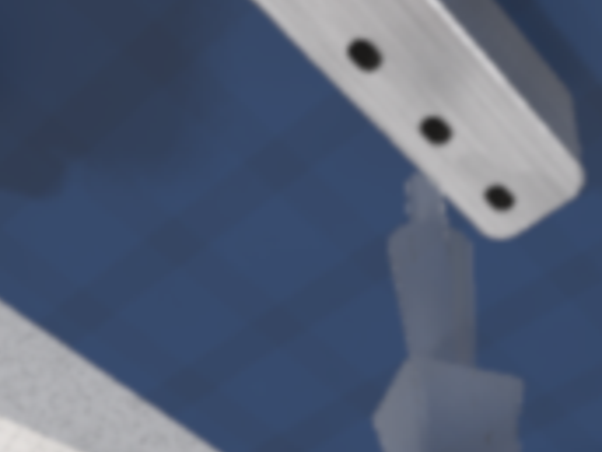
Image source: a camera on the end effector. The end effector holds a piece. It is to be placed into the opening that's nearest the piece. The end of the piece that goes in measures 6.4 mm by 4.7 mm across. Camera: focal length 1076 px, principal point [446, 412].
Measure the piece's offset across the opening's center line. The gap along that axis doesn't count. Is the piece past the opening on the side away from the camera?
Yes

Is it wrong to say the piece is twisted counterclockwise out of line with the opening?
No

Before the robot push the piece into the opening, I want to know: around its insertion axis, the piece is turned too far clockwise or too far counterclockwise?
Too far counterclockwise

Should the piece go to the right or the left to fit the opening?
It should go to the right.

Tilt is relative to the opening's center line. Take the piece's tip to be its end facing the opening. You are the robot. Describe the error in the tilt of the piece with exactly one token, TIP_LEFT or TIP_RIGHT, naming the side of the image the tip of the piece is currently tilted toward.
TIP_LEFT

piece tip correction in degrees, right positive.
5

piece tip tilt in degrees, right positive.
-5

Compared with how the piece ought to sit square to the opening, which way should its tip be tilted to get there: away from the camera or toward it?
Away from the camera

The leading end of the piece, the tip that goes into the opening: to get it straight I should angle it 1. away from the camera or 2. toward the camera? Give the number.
1
